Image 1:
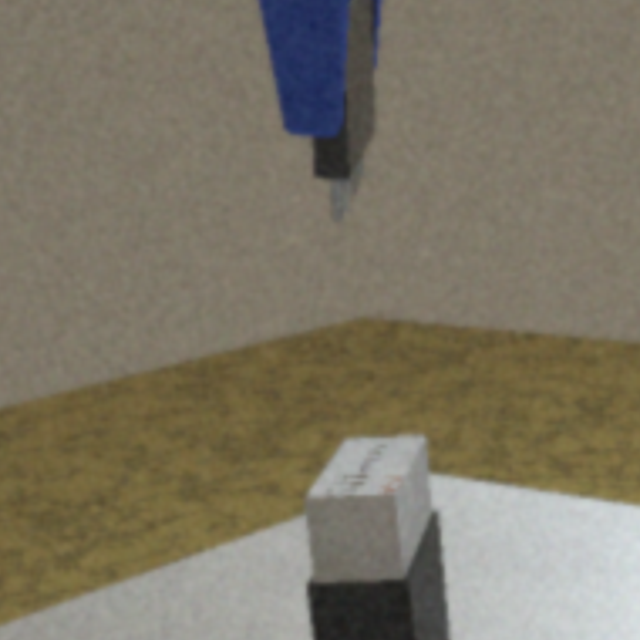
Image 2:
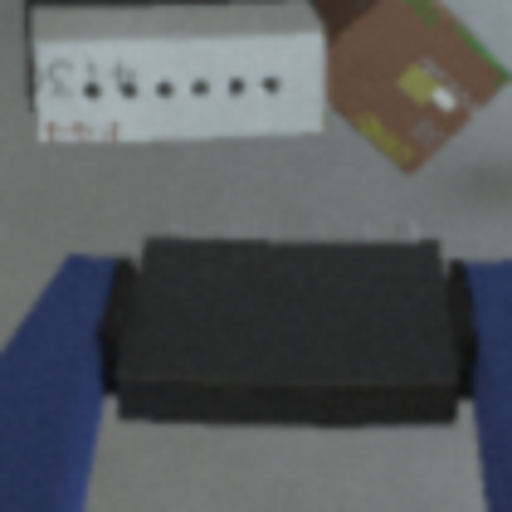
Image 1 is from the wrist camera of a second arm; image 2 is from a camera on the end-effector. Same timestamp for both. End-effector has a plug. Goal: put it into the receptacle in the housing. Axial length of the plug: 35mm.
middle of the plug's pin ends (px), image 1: [348, 198]
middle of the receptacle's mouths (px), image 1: [368, 464]
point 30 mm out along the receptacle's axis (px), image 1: [351, 301]
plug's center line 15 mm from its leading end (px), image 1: [344, 112]
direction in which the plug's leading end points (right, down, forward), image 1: [-0.03, 0.85, 0.53]
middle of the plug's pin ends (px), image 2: [293, 226]
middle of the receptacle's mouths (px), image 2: [181, 89]
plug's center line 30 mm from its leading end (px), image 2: [288, 378]
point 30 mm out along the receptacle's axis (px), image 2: [205, 172]
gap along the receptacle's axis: 47.0 mm
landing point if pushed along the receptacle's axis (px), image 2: [237, 87]
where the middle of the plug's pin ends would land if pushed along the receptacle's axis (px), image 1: [375, 453]
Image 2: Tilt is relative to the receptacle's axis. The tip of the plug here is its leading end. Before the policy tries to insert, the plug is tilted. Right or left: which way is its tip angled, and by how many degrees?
Right, 12 degrees
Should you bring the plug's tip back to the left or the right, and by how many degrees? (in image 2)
The left, 12°
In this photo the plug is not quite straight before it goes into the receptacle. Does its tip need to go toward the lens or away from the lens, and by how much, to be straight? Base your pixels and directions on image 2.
Away from the lens, 2°
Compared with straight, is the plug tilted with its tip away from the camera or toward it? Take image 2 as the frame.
It's tilted with its tip toward the camera.
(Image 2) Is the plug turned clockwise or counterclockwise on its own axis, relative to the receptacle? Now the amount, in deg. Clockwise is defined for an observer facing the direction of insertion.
0°
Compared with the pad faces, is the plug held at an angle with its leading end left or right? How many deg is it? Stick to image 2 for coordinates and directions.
0°
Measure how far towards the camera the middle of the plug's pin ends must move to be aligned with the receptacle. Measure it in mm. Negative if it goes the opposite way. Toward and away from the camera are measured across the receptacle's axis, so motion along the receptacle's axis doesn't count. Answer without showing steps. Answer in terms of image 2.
2.2
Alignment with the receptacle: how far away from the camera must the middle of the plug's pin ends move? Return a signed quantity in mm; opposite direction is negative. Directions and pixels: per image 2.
-2.2
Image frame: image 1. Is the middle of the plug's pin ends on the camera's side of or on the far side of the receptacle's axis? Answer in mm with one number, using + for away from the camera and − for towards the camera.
7.9
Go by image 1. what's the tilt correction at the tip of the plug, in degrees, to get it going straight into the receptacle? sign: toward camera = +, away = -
+11°
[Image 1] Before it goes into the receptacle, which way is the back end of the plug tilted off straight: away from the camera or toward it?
The back end is tilted 11° toward the camera.
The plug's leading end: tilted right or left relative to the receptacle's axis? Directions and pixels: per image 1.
left
